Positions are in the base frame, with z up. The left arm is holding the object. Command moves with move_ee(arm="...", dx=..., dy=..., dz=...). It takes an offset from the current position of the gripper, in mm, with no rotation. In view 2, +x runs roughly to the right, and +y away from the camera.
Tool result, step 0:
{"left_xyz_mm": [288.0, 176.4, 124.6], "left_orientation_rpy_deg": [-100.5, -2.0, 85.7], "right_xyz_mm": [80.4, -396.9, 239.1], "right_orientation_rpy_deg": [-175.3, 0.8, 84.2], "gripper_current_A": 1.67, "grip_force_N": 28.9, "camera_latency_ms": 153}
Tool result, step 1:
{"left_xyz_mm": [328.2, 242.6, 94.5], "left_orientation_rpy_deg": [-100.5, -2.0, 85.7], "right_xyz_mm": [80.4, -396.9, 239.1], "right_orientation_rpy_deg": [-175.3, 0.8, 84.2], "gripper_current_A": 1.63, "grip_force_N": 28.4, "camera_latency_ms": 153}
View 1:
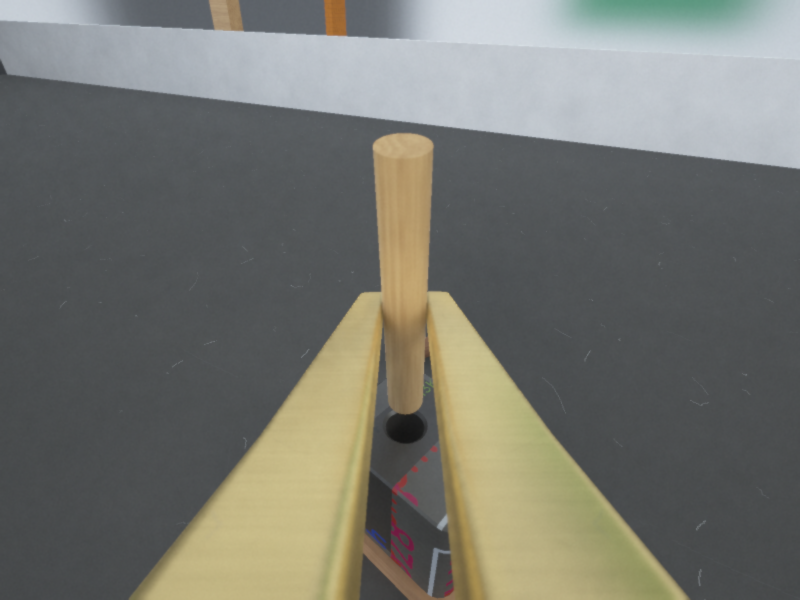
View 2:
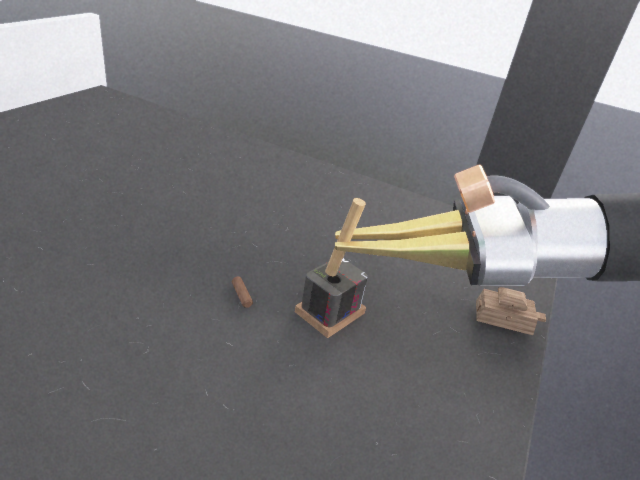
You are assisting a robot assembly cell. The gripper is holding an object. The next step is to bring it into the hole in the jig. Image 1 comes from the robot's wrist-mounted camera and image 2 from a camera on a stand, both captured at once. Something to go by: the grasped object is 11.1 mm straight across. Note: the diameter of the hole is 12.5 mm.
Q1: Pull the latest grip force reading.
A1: 28.4 N
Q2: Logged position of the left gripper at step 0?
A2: [288.0, 176.4, 124.6]
